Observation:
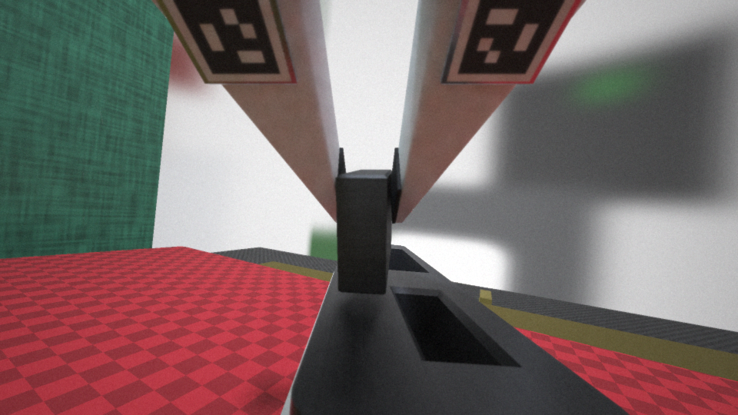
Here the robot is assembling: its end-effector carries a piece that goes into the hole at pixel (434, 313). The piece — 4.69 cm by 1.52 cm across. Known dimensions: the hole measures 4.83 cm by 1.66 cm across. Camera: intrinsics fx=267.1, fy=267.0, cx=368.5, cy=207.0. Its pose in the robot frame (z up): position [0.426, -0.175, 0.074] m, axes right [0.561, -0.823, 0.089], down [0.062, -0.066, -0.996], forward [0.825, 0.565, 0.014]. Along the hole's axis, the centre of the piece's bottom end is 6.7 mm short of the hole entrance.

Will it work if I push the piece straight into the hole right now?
No. Tilt the piece's rear end 4° right and 12° away from the camera, pivoting on its bottom. Turn it 9° counterclockwise, as seen from its rear end. Move the piece 2.31 cm right and 2.50 cm towards the camera. Then push it straight in.
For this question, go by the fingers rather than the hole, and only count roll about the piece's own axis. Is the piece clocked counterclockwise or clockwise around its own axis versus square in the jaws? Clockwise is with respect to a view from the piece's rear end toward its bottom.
Clockwise
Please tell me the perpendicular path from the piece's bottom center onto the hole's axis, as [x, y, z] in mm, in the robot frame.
[-11.8, -31.9, 0.0]
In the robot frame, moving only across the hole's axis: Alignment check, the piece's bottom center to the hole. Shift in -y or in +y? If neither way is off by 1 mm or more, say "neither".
-y
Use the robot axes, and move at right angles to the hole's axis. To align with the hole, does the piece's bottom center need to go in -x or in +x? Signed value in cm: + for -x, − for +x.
1.18
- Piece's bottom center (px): (370, 266)
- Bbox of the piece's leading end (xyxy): [341, 247, 389, 294]
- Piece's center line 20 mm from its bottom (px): (370, 217)
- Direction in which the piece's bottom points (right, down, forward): [0.00, 0.98, 0.18]
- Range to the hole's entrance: 8.8 cm
